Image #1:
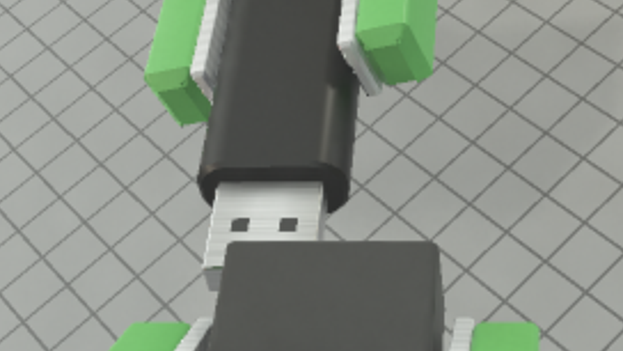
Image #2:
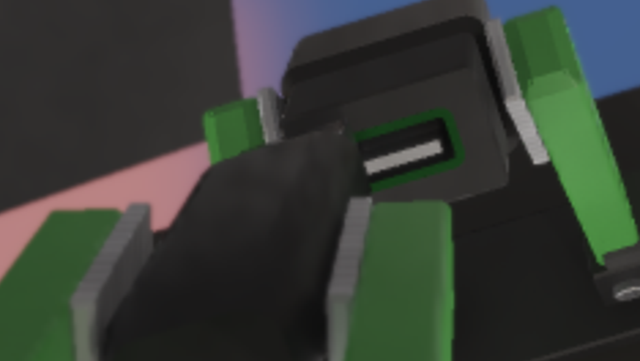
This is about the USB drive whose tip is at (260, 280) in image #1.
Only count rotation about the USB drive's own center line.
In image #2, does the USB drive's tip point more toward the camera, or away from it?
Away

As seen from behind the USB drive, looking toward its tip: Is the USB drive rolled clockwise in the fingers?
No

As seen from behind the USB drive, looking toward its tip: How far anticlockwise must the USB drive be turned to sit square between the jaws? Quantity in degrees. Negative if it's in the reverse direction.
-17

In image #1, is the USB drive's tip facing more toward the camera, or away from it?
Toward
